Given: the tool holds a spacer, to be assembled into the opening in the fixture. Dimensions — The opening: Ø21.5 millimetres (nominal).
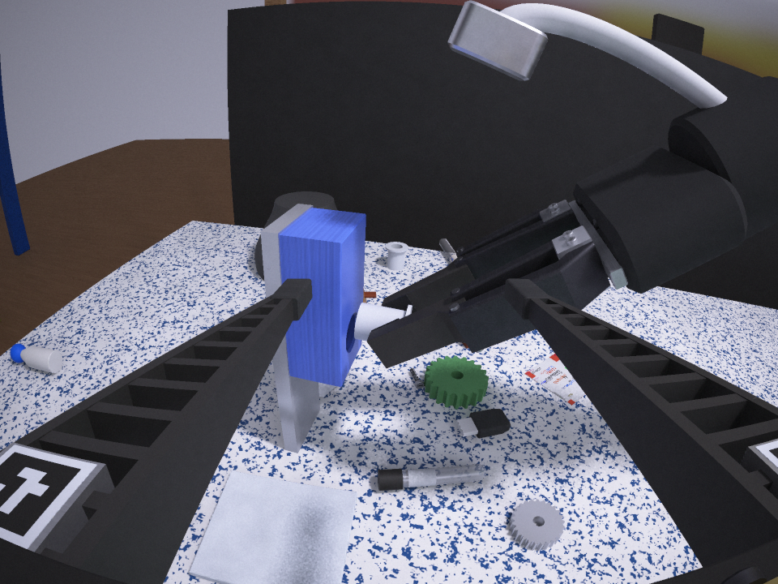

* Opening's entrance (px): (352, 332)
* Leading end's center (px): (358, 320)
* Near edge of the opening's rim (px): (347, 332)
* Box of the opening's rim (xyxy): [346, 314, 357, 350]
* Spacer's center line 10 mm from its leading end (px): (376, 324)
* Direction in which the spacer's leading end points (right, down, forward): [-0.98, -0.19, 0.10]
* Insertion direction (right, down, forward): [-0.97, -0.15, 0.17]
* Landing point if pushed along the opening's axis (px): (352, 319)

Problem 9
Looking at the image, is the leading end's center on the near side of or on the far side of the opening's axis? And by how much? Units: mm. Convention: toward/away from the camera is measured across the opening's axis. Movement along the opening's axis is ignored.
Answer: Unclear from this view: probably between 14 mm to the near side and 3 mm to the near side. A closer look or another angle would help.

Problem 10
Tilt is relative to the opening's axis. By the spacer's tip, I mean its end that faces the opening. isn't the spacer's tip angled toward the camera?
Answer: yes

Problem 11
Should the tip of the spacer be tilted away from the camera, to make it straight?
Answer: Yes
